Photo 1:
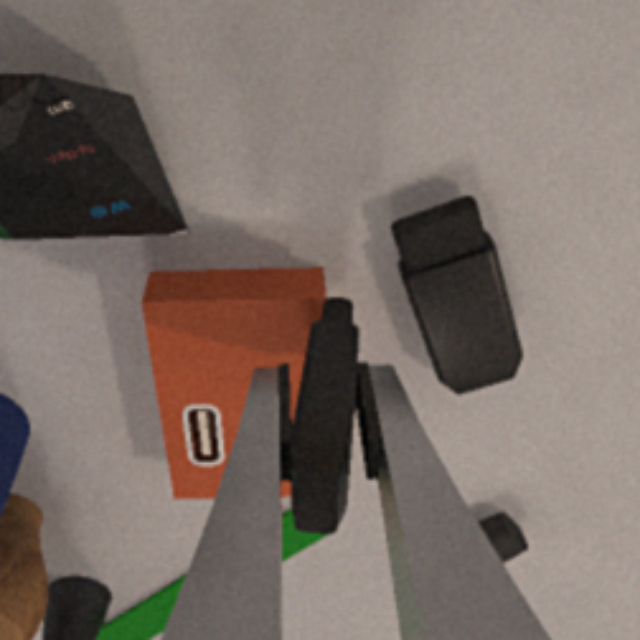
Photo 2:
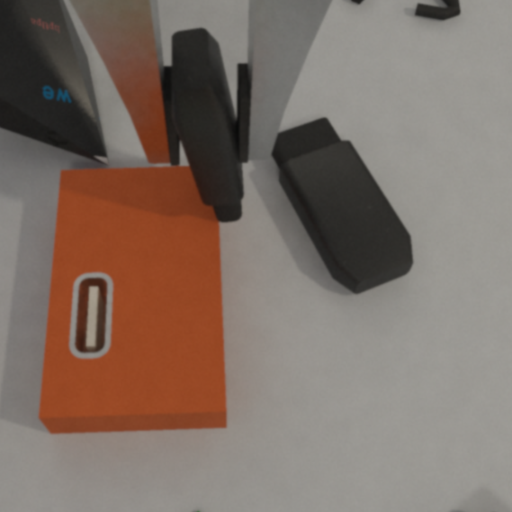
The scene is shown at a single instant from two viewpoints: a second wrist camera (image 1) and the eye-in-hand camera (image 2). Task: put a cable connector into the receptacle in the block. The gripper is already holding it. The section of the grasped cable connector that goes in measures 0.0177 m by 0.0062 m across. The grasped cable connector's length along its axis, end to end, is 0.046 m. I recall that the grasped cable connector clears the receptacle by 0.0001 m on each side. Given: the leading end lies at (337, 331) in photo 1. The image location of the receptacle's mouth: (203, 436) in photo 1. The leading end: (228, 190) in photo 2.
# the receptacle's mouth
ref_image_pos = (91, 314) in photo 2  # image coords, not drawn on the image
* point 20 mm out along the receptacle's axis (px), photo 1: (196, 501)
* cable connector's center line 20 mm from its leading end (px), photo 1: (329, 393)
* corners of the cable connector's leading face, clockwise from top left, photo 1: (323, 295), (354, 297), (351, 364), (322, 362)
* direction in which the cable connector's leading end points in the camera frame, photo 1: [0.14, -0.59, 0.79]
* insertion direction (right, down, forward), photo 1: [-0.01, -0.59, 0.81]
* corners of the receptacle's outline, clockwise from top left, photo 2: (79, 278), (108, 277), (104, 352), (74, 353)
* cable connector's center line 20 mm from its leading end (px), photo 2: (214, 141)
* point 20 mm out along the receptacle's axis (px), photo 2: (75, 272)
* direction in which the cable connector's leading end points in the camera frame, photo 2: [0.17, 0.49, 0.86]
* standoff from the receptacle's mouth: 0.7 mm
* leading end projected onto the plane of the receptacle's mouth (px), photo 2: (228, 192)
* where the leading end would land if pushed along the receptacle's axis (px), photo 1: (337, 329)
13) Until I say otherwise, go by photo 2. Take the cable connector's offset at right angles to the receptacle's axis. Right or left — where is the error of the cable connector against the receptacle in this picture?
Right
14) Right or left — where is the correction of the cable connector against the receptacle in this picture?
Left
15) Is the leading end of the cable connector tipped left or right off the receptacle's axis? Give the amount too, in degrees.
9° right
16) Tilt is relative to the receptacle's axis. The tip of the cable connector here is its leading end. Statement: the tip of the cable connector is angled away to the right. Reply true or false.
true
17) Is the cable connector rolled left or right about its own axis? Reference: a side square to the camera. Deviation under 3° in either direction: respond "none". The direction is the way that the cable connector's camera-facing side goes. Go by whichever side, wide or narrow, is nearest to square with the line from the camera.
left
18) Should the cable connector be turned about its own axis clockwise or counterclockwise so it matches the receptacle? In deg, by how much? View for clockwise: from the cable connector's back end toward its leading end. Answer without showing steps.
0°
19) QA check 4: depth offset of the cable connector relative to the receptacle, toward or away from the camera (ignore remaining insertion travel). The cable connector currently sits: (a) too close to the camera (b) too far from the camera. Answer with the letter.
b
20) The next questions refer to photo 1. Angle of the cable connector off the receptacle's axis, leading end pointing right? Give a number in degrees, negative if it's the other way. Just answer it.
9
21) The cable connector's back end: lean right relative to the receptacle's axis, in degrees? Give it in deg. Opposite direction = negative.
-9
